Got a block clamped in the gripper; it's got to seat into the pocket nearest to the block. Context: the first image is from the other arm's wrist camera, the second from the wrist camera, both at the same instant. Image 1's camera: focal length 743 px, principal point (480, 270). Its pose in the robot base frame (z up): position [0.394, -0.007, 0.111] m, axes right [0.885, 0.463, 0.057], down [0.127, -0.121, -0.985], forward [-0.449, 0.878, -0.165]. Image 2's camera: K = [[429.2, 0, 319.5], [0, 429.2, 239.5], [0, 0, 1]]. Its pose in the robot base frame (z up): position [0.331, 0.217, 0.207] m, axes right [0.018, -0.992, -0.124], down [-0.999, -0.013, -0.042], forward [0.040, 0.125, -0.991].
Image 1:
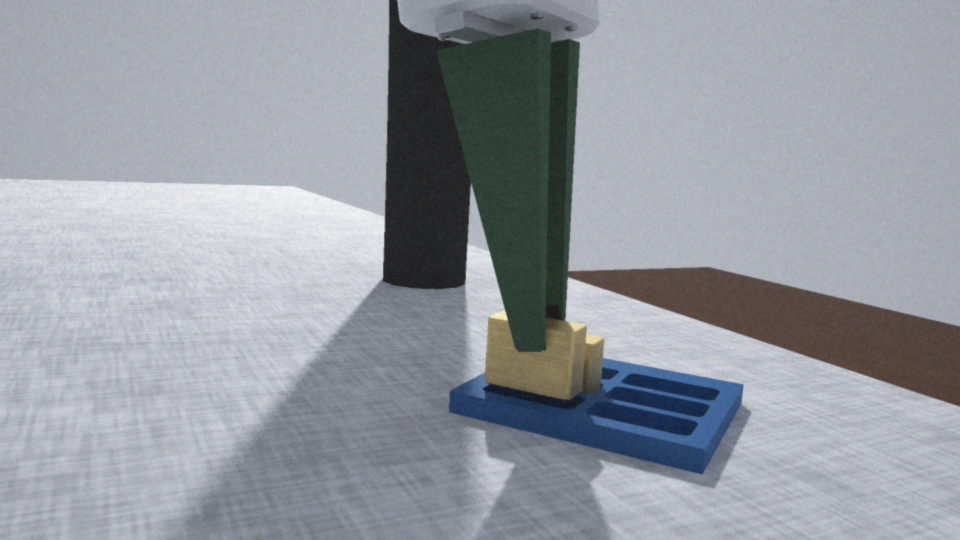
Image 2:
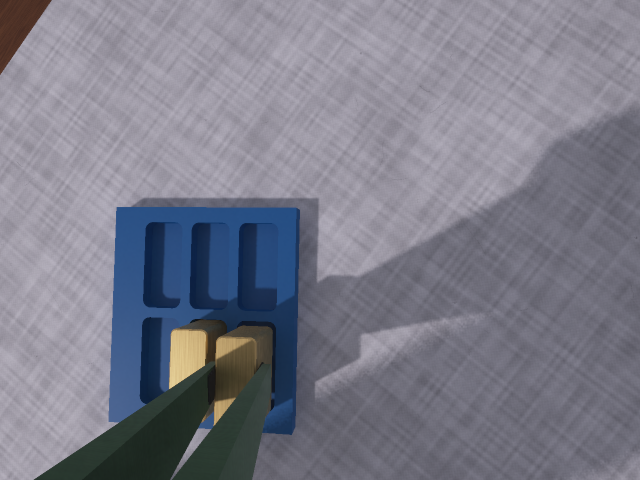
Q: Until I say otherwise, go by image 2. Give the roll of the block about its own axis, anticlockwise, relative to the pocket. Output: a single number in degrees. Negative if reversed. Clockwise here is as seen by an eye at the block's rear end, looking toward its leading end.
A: 0

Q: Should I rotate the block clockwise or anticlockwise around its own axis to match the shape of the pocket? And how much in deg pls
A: 0 deg
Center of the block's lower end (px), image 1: (532, 386)
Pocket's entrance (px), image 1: (533, 393)
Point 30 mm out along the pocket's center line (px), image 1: (538, 324)
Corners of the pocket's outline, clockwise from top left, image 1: (479, 389), (499, 378), (587, 397), (571, 410)
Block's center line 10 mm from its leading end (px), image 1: (534, 363)
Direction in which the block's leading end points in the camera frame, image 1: [-0.06, 0.98, 0.17]
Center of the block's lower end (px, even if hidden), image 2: (254, 368)
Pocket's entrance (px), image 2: (255, 366)
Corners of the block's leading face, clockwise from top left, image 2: (239, 326), (271, 327), (270, 411), (237, 409)
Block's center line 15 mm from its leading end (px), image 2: (244, 377)
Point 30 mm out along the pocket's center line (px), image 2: (234, 384)
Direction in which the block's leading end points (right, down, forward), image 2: [0.12, 0.04, 0.99]
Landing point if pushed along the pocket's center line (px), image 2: (256, 367)
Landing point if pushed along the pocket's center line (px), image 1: (532, 393)
